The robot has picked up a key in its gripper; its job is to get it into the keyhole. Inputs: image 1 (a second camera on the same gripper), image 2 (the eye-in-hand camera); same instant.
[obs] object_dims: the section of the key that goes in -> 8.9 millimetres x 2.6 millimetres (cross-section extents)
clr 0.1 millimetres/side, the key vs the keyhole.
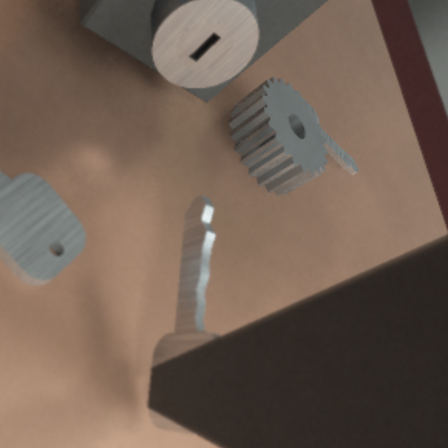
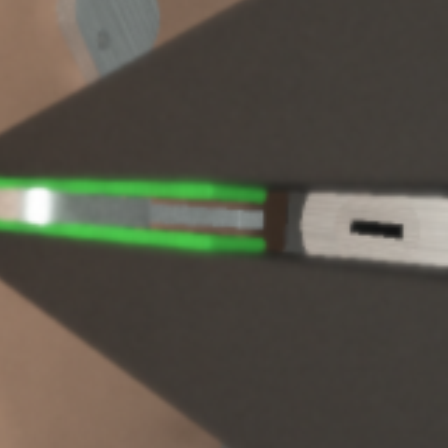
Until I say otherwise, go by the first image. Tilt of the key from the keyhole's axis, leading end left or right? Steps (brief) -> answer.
Leading end at (202, 198)
50 mm back along its center line: (184, 403)
If it were straight, that would be at (220, 401)
The difference has a component of 38.1 px left
At about 4.53 px/mm, that's 38.1 / 4.53 = 8.4 mm
Its tail end leans asin(8.4 / 50) = 10° that way, so its leading end points right
Answer: Right

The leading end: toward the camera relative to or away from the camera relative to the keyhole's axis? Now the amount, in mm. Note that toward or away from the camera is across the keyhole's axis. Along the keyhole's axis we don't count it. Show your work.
The first image: leading end at (202, 198), keyhole at (204, 47)
The second image: leading end at (255, 219), keyhole at (376, 229)
Let g be the gap along the axis, d the offset away from the first image's camera, and s the offset to the right in the first image
s ≈ -4.2 mm
In the first image it looks 31.5 mm out along the axis: 0.68 g + 0.73 d + 0.01 s = 31.5
In the second image it looks -0.7 mm across the axis (down is positive): 0.71 d + 0.7 s = -0.7
Solving: g = 43.0 mm, d = 3.2 mm
Answer: Away, 3.2 mm

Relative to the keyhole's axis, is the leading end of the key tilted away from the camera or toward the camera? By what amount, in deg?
Toward, 9°

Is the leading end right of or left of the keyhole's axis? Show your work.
Leading end at (202, 198), keyhole at (204, 47)
Gap along the axis ≈ 42.9 mm
Pushed straight in, it lands at (189, 60)
Its miss has a component of 16.2 px left
Scale that way ≈ 3.86 px/mm
Offset = 16.2 / 3.86 = 4.2 mm
Answer: Left

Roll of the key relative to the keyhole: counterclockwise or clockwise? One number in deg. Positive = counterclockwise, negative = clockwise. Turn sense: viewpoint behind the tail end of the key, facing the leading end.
+3

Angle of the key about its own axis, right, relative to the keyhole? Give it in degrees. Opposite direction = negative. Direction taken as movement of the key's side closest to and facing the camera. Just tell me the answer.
-3
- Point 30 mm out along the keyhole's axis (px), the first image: (214, 142)
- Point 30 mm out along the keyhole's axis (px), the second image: (319, 226)
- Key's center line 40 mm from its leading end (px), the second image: (68, 208)
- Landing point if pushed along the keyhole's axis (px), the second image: (346, 224)

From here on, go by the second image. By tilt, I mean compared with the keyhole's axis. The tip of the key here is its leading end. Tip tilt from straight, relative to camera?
13° toward the camera.

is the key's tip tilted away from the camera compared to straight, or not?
no
